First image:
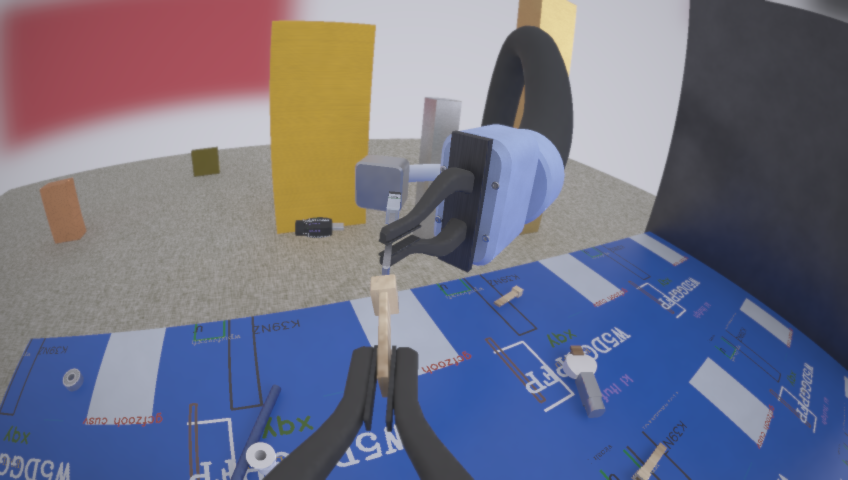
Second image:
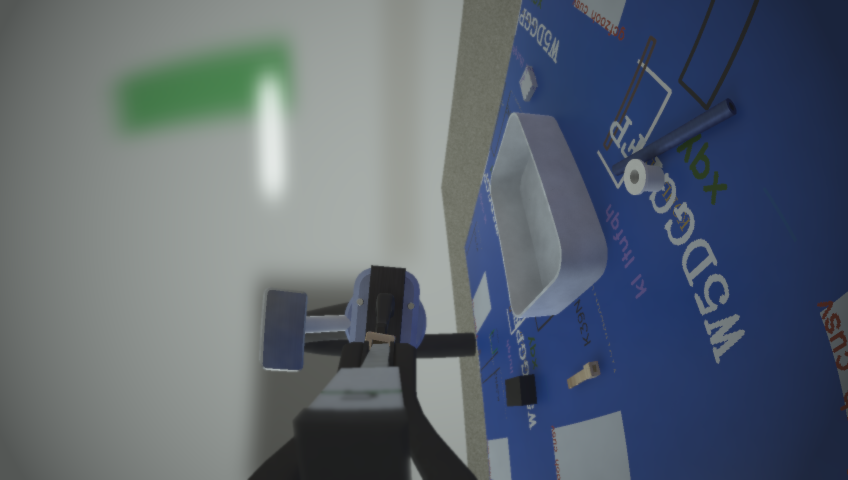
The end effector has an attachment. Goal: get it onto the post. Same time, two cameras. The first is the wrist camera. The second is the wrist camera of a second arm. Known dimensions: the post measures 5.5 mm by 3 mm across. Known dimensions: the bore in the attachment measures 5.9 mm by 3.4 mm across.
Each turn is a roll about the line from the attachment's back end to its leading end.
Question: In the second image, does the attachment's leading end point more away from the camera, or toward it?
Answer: toward
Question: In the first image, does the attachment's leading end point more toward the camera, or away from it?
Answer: away
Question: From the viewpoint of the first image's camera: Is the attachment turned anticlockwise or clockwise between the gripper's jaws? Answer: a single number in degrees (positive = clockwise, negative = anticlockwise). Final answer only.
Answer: -5
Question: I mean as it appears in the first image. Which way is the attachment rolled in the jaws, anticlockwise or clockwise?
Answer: anticlockwise
